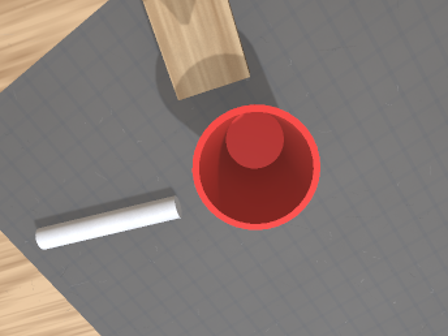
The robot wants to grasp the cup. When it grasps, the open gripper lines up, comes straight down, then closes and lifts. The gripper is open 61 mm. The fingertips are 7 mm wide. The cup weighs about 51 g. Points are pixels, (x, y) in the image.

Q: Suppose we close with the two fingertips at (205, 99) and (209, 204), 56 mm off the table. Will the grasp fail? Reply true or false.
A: true
